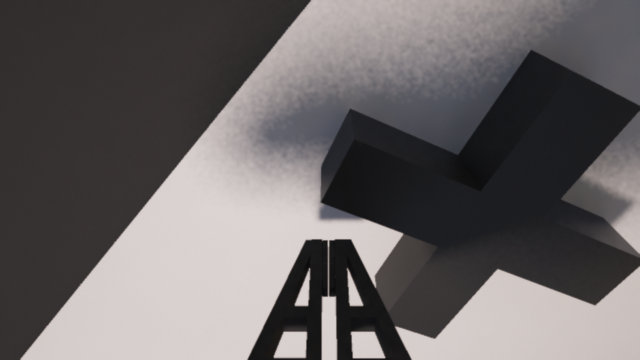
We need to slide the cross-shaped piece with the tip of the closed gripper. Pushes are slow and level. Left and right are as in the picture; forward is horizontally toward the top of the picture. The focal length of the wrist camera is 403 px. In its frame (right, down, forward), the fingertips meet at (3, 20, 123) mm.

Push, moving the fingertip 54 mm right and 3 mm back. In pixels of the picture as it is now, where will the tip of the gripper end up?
(503, 254)

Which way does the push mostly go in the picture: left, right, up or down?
right

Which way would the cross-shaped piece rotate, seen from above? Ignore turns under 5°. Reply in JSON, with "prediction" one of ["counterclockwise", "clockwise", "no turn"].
{"prediction": "counterclockwise"}
